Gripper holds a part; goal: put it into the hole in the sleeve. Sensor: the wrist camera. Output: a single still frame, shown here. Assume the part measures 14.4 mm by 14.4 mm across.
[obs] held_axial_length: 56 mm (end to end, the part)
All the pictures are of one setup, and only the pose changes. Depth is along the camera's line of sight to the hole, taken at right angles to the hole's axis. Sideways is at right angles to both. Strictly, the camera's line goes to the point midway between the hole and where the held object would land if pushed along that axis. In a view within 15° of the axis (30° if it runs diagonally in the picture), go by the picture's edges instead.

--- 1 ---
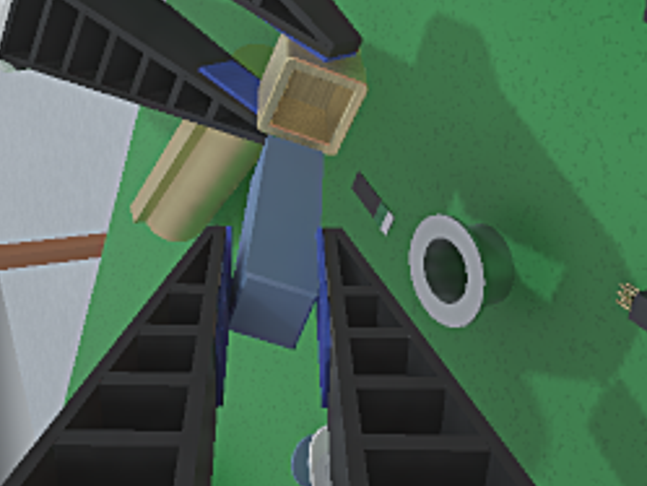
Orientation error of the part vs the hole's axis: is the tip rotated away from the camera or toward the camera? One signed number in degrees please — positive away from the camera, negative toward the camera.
1.4
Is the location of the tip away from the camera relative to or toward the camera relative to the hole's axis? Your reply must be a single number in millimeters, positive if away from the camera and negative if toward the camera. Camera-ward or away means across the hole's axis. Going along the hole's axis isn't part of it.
15.4
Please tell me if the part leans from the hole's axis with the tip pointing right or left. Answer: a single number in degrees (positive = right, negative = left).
3.6
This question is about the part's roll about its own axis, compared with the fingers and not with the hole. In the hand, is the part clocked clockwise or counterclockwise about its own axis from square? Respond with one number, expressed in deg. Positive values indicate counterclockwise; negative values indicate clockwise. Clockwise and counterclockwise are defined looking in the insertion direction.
-17.2
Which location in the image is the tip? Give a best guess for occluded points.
[287, 165]
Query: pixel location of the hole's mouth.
[312, 108]
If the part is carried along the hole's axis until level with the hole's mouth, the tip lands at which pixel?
[287, 163]

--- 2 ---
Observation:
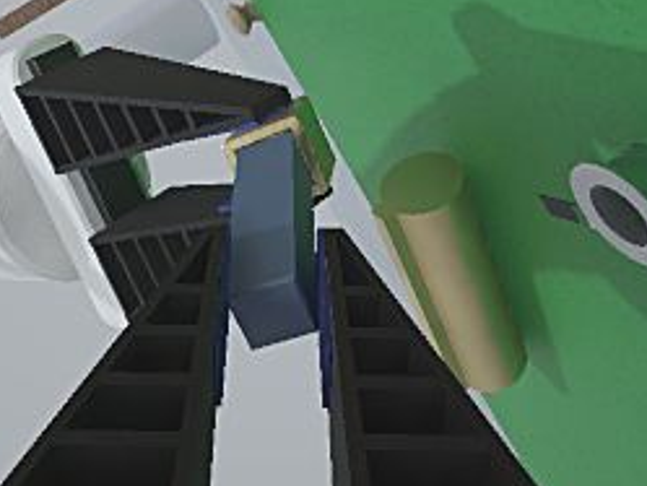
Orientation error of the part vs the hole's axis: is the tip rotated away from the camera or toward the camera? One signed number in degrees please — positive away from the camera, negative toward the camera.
-8.8
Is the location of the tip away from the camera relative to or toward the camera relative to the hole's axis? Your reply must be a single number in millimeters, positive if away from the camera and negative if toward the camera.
-1.9
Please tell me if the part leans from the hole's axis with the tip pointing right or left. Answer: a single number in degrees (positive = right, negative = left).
-12.9
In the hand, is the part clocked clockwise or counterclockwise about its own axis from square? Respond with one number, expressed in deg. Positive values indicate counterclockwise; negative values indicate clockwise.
21.5
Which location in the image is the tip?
[274, 162]
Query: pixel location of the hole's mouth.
[275, 167]
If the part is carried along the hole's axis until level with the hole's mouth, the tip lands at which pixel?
[276, 160]

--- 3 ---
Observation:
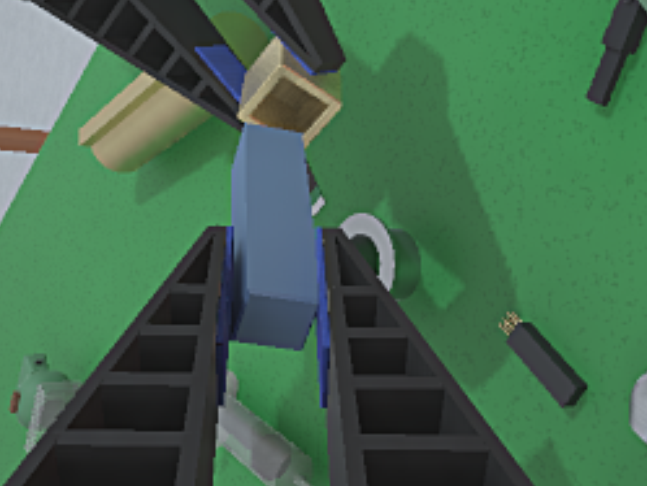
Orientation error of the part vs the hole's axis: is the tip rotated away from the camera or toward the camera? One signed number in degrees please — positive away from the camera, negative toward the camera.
-1.9
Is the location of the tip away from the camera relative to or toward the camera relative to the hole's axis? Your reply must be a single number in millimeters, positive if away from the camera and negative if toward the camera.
-3.0
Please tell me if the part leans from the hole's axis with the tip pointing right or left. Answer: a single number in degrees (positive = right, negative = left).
-5.4
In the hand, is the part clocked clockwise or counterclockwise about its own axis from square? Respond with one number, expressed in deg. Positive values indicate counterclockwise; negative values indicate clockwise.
-13.7
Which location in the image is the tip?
[266, 149]
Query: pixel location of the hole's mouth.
[289, 111]
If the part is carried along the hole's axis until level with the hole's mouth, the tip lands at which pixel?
[271, 100]

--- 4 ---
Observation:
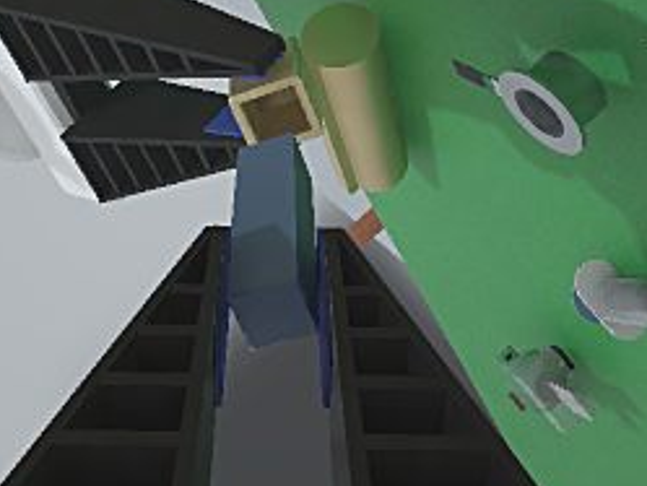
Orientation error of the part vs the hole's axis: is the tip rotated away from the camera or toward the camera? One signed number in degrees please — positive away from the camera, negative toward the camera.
5.3
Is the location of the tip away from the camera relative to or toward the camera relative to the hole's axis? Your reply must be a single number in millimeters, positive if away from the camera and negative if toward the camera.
-3.3
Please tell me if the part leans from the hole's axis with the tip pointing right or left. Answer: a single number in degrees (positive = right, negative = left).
2.2
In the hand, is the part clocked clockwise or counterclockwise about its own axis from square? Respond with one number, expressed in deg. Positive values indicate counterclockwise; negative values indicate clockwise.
20.3
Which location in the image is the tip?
[275, 162]
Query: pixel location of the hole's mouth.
[276, 117]
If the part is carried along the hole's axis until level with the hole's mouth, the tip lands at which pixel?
[272, 107]

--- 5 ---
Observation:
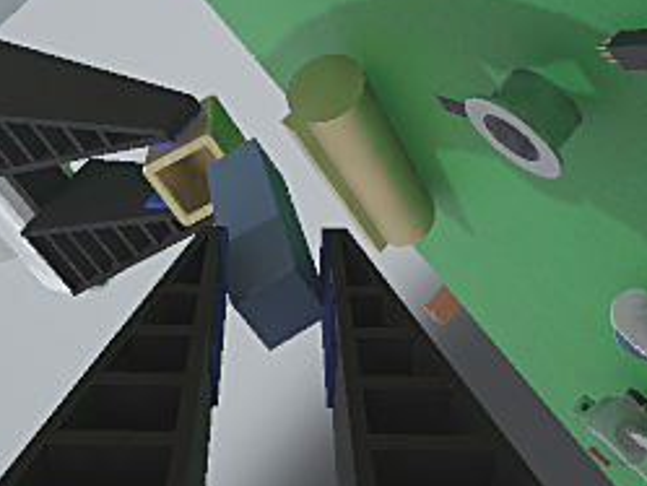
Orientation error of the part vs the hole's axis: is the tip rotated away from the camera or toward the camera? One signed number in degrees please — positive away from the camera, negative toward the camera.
4.1
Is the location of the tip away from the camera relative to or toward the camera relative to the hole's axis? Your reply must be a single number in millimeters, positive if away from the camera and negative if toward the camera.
-9.4
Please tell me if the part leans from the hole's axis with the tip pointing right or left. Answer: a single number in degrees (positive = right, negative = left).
-7.6
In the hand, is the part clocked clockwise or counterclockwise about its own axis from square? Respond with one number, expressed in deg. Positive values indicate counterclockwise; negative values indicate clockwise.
32.0
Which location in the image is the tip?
[245, 171]
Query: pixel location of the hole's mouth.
[197, 181]
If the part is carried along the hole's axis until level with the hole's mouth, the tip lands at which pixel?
[245, 154]

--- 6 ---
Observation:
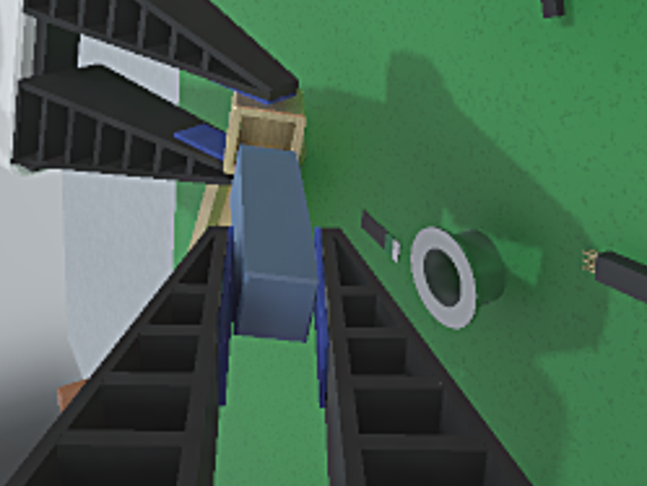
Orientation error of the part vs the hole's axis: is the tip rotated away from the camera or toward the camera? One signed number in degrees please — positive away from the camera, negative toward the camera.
-2.1
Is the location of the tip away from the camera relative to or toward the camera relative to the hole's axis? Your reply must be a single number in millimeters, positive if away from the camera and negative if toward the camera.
-5.6
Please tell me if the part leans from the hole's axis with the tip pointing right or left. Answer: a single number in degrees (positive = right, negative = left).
-2.8
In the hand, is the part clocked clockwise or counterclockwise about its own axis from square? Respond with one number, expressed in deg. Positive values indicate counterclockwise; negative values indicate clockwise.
-9.5
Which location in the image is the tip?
[263, 172]
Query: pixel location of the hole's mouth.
[264, 145]
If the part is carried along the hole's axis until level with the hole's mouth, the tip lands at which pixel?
[263, 127]

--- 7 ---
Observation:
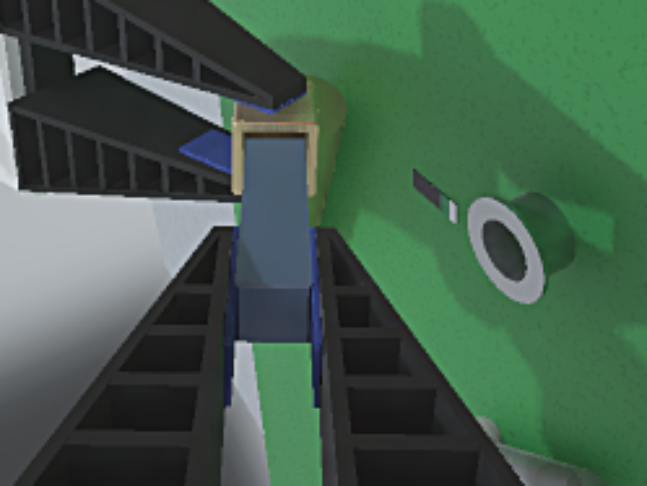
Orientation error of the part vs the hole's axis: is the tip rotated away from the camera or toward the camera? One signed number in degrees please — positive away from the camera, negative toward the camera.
0.0
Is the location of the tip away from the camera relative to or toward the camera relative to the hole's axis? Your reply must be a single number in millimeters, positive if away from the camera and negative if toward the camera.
0.0
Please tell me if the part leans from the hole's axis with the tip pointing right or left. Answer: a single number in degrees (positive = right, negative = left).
0.0
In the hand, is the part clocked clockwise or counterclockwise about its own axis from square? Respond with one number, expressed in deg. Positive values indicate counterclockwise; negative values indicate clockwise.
0.0
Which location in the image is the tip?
[275, 162]
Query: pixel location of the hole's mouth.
[275, 160]
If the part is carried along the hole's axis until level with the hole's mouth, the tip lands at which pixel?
[275, 160]

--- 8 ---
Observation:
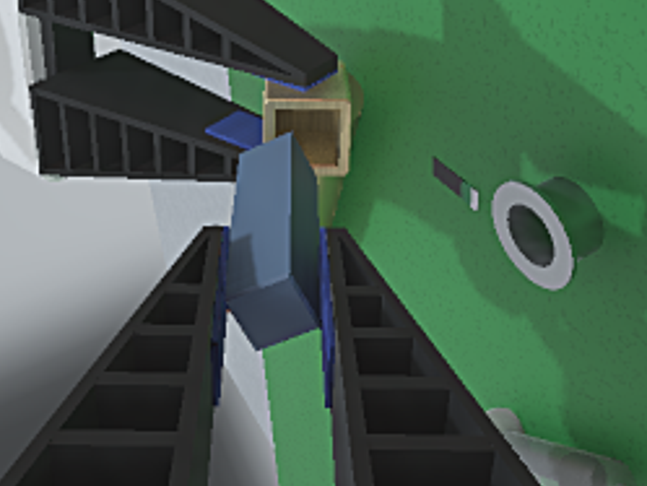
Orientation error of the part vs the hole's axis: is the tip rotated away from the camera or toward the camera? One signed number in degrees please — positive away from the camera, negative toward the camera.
0.6
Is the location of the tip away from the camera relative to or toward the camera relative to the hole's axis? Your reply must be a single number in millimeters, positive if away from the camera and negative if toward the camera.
6.8
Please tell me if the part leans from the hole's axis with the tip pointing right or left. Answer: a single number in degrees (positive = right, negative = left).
1.1
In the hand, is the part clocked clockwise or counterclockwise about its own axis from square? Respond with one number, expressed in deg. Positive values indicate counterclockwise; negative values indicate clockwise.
27.6
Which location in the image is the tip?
[278, 164]
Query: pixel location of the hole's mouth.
[307, 138]
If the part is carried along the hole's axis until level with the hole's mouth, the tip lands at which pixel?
[278, 163]
